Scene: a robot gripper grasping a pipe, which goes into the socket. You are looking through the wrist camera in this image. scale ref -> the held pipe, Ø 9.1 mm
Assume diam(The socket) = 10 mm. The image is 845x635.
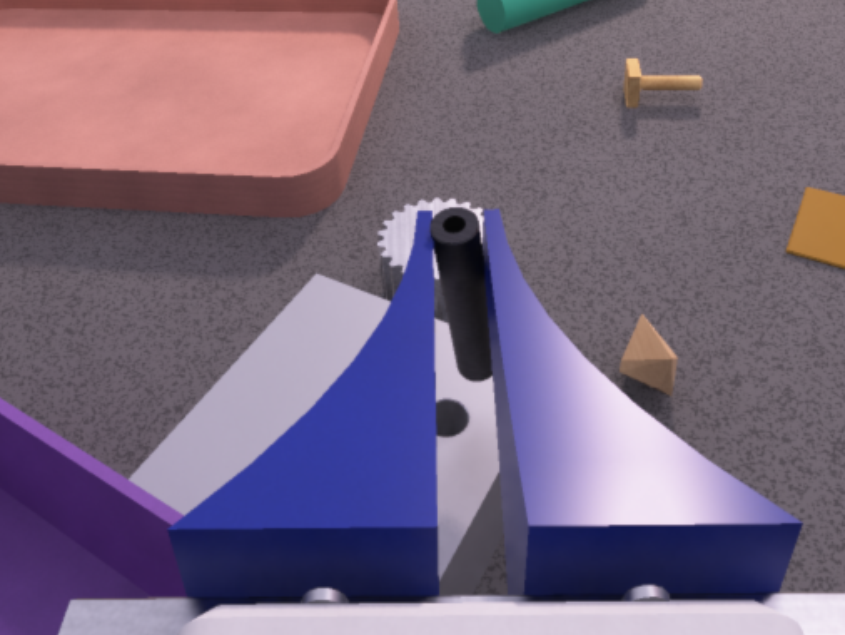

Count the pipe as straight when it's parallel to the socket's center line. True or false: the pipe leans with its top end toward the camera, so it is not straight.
True
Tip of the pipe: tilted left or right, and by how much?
Right by 4°
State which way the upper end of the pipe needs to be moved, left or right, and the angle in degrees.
Right, 4 degrees
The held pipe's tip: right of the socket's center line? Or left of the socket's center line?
right
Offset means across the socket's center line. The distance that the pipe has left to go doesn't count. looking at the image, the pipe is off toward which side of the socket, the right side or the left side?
the right side
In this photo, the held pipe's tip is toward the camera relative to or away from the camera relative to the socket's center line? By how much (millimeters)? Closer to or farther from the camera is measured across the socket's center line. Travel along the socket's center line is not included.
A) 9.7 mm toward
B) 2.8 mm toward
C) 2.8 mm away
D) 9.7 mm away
C
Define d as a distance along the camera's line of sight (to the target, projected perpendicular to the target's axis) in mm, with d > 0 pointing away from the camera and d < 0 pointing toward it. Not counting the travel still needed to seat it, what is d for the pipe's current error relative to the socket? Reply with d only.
2.8
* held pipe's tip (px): x=477, y=363
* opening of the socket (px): x=446, y=417
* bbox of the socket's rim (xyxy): [424, 399, 468, 436]
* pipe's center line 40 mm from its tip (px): x=458, y=247
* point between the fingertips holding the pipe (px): x=457, y=229
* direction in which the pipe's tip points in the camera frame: [0.14, 0.71, 0.69]
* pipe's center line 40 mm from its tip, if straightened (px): x=473, y=225
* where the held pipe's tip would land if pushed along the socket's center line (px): x=478, y=406
